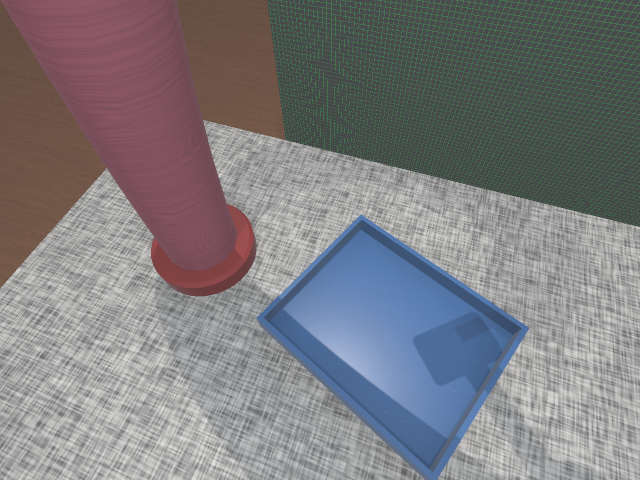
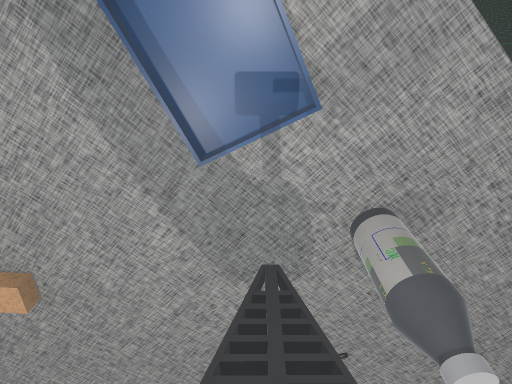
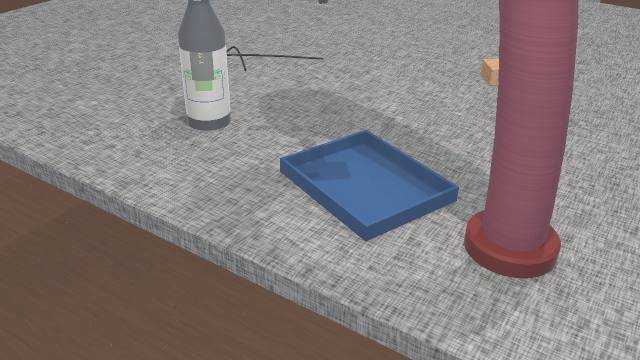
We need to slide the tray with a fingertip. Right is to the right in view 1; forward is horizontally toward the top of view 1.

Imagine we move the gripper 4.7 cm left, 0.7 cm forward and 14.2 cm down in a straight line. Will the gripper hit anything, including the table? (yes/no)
no
